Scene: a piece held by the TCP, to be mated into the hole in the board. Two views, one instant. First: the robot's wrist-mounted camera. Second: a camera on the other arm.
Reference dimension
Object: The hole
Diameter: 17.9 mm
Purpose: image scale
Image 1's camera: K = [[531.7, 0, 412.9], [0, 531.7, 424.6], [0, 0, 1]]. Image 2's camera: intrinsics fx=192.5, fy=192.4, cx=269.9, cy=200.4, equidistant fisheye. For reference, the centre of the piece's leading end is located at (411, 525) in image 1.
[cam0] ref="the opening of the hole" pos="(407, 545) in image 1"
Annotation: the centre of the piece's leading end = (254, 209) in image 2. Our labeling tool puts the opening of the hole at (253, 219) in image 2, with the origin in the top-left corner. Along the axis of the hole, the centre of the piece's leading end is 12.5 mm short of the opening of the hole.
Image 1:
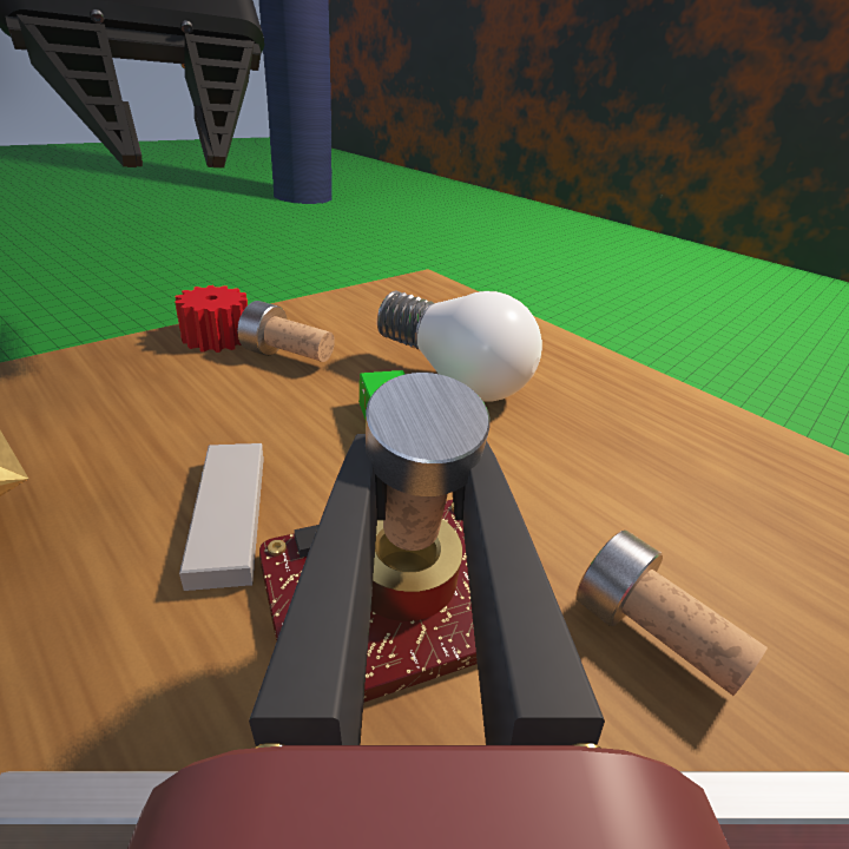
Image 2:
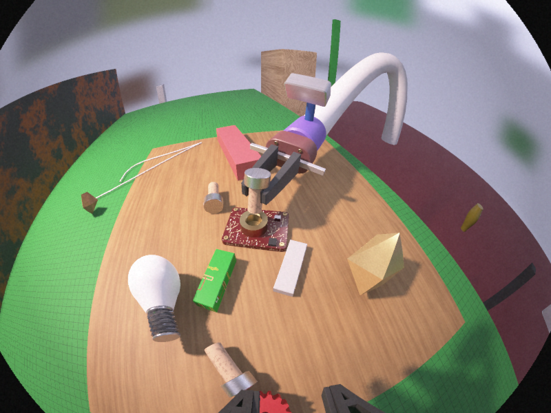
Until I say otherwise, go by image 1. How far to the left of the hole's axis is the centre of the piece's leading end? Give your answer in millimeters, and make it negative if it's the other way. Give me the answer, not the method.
-0.4
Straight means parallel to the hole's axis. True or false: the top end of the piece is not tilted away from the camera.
True
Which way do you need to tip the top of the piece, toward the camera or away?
away
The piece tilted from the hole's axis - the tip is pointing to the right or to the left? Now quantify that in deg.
left, 1°
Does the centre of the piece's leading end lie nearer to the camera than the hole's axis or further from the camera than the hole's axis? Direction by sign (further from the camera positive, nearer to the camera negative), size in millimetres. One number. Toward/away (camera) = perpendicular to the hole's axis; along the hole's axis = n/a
-3.7
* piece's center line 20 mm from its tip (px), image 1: (418, 482)
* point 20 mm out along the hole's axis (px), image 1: (413, 496)
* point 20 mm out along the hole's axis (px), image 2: (252, 207)
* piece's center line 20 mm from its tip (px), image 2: (255, 194)
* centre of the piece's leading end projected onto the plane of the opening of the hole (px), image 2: (255, 217)
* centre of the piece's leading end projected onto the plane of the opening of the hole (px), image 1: (408, 555)
